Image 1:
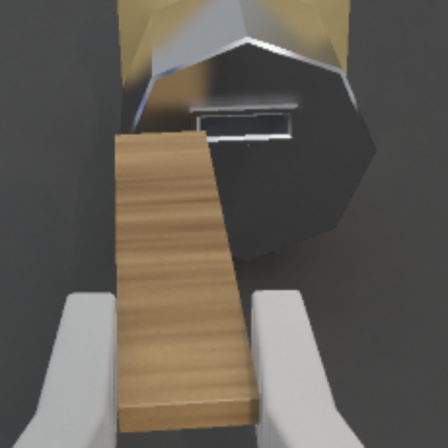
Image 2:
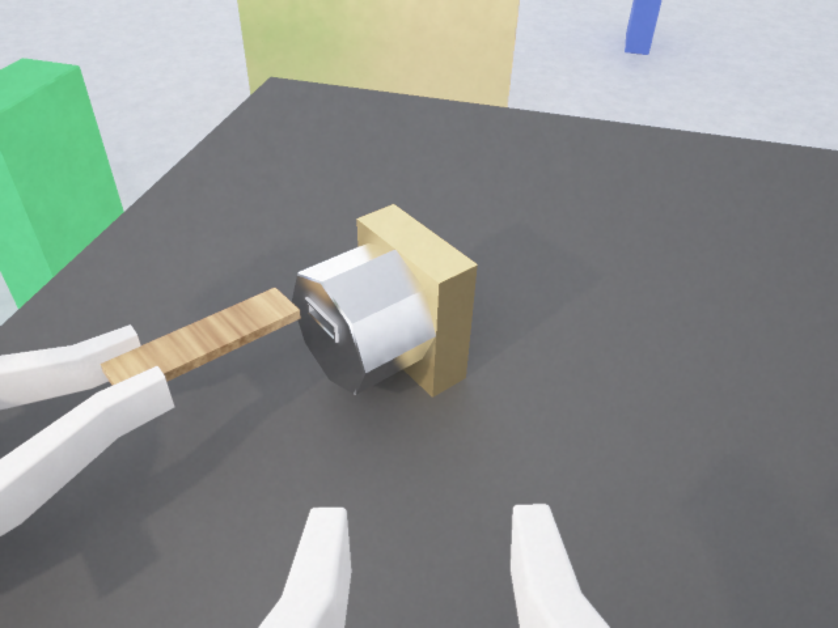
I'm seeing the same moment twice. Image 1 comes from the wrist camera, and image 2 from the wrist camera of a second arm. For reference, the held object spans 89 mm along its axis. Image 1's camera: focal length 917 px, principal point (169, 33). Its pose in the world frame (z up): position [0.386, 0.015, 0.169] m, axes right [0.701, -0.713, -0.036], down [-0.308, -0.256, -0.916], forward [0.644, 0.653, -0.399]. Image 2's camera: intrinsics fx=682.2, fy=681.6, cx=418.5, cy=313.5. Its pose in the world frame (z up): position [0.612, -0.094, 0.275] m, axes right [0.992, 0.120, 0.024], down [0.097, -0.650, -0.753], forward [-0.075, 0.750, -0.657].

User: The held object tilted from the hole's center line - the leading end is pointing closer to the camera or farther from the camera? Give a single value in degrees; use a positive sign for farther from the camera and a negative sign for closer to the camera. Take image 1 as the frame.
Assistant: 1

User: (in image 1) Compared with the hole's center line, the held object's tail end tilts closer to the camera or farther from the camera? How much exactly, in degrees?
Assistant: closer, 1°

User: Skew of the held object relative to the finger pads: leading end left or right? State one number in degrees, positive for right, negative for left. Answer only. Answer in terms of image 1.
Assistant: -4

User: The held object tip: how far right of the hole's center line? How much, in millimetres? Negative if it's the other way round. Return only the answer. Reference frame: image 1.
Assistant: -21.0

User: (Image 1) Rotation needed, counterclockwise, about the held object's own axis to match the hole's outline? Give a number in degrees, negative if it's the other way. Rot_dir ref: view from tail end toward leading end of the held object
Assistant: 1

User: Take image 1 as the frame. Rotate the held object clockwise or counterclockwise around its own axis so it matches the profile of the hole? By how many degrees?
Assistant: counterclockwise, 1°
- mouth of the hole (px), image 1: (244, 127)
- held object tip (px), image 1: (160, 142)
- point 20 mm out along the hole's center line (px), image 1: (251, 170)
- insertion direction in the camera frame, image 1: [-0.01, -0.40, 0.92]
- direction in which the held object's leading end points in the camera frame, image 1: [-0.06, -0.37, 0.93]
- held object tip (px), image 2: (287, 302)
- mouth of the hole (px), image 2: (319, 320)
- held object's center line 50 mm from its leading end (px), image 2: (194, 344)
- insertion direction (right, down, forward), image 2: [0.78, -0.39, 0.48]
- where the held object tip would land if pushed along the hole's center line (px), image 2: (297, 298)
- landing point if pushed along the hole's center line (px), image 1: (160, 131)
